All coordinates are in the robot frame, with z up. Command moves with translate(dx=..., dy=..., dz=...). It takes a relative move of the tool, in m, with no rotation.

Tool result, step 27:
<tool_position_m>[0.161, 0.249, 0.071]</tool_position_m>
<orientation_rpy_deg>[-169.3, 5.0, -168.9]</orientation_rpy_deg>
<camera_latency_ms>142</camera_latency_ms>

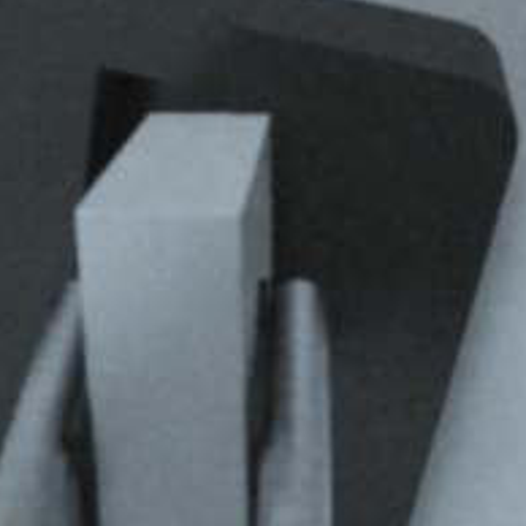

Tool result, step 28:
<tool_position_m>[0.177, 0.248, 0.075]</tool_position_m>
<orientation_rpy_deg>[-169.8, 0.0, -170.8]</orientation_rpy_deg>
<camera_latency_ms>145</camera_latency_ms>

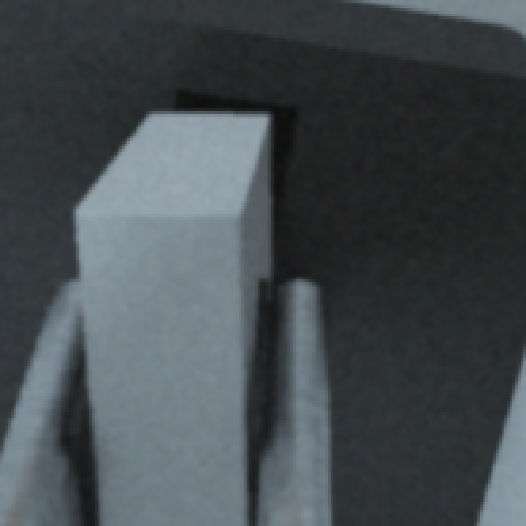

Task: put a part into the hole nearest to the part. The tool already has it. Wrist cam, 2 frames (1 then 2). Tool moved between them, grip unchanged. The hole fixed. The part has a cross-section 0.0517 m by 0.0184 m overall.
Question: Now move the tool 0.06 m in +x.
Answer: translate(dx=0.060, dy=0.000, dz=0.000)
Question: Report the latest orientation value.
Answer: [-169.8, 0.0, -170.8]
